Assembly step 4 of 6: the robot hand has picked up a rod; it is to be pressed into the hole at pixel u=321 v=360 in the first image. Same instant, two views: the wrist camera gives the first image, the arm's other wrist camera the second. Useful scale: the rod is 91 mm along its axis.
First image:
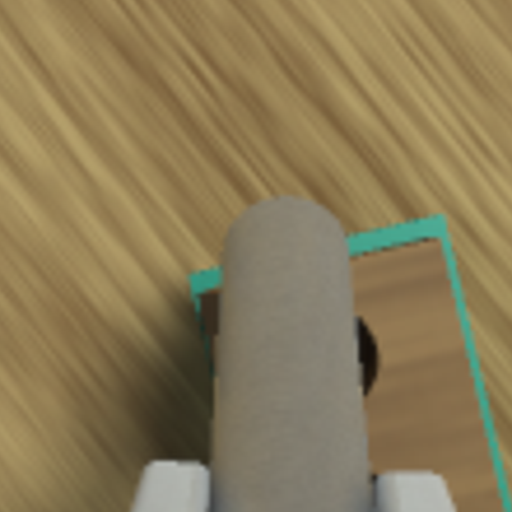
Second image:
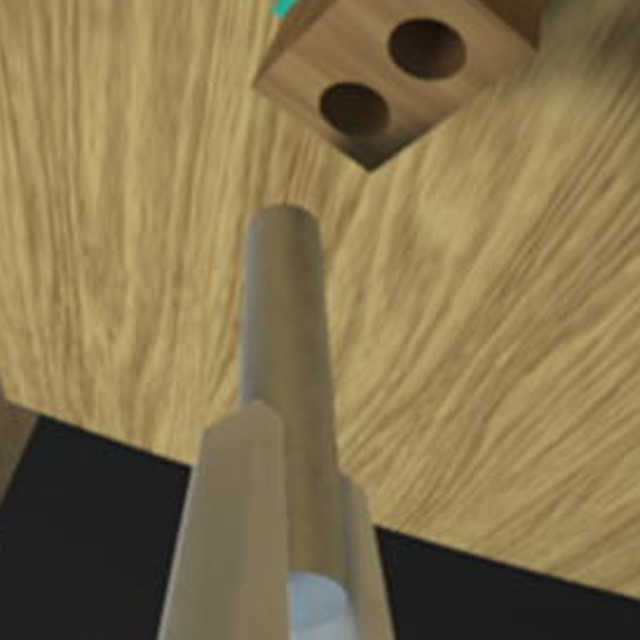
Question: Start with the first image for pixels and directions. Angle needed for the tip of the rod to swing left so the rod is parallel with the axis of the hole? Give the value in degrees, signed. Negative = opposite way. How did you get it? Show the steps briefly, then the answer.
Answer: Tip at [285, 254]
50 mm back along its center line: [289, 444]
If it were straight, that would be at [273, 261]
The difference has a component of 15.8 px right
At about 9.53 px/mm, that's 15.8 / 9.53 = 1.7 mm
Its back end leans asin(1.7 / 50) = 2° that way, so its tip points left
=> -2

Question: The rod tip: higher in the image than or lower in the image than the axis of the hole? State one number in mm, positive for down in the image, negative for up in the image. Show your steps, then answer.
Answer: Tip at [285, 254], hole at [321, 360]
Gap along the axis ≈ 28.5 mm
Pushed straight in, it lands at [290, 251]
Its miss has a component of 108.2 px up in the image
Scale that way ≈ 6.84 px/mm
Offset = 108.2 / 6.84 = 15.8 mm
=> -15.8

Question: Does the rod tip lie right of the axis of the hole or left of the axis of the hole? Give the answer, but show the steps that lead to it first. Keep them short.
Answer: Tip at [285, 254], hole at [321, 360]
Gap along the axis ≈ 28.5 mm
Pushed straight in, it lands at [290, 251]
Its miss has a component of 31.4 px left
Scale that way ≈ 6.89 px/mm
Offset = 31.4 / 6.89 = 4.6 mm
=> left

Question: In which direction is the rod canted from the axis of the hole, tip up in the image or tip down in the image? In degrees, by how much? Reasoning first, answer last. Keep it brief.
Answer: Tip at [285, 254]
50 mm back along its center line: [289, 444]
If it were straight, that would be at [273, 261]
The difference has a component of 185.5 px down in the image
At about 9.46 px/mm, that's 185.5 / 9.46 = 19.6 mm
Its back end leans asin(19.6 / 50) = 23° that way, so its tip points up in the image
=> 23 deg up

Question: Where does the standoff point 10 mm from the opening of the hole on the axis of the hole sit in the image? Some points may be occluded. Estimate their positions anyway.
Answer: [320, 365]

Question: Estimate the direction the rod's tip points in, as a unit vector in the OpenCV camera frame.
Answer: [0.08, -0.44, 0.89]

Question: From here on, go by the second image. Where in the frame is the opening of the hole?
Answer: [354, 110]

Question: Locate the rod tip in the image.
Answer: [283, 235]

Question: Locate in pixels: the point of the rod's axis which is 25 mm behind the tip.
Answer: [284, 307]

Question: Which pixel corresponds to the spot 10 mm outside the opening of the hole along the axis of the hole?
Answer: [344, 139]

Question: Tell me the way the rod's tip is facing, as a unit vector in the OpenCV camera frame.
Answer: [-0.01, -0.64, 0.77]

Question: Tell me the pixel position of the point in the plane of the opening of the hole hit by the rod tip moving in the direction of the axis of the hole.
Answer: [315, 146]
